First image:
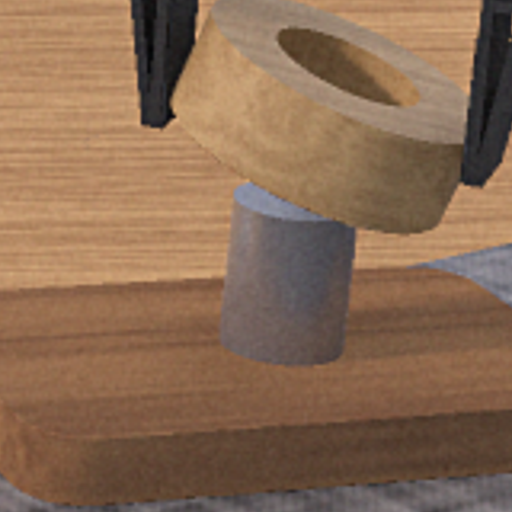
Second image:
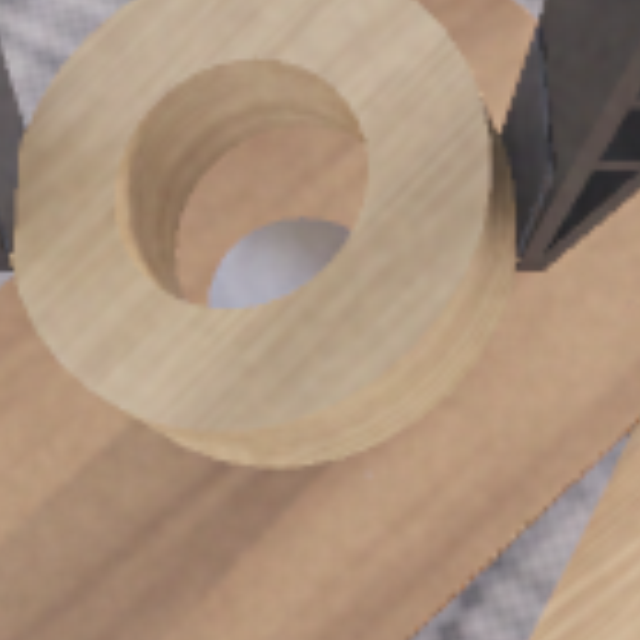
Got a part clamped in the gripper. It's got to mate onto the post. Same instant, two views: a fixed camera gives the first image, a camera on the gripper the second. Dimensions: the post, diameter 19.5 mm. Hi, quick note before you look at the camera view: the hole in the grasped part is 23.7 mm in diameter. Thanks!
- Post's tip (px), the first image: (296, 200)
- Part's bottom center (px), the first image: (305, 157)
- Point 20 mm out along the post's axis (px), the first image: (309, 76)
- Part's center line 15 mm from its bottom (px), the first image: (345, 72)
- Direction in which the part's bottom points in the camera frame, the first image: [-0.37, 0.88, 0.29]
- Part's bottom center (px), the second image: (289, 238)
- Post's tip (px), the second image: (304, 306)
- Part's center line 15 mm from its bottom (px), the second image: (241, 184)
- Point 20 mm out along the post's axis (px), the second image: (311, 233)
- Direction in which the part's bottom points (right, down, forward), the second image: [0.31, 0.35, 0.88]
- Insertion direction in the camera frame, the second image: [0.00, 0.40, 0.92]
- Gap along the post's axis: 8.4 mm
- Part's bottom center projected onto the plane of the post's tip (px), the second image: (287, 268)
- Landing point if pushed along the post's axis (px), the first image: (300, 209)

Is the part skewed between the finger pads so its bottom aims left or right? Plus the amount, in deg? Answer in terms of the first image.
Left, 18 deg

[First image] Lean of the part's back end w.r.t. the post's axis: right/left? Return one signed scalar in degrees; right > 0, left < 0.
18

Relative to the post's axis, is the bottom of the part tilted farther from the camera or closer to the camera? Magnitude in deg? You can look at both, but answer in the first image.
Farther, 2 deg

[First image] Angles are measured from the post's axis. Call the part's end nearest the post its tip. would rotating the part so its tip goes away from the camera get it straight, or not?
no

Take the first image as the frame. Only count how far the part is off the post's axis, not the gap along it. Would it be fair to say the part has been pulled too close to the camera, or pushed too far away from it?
pulled

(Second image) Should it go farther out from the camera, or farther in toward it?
Farther in toward the camera, 3.9 mm.

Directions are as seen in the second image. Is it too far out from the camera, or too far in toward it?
Too far out from the camera, 3.9 mm.
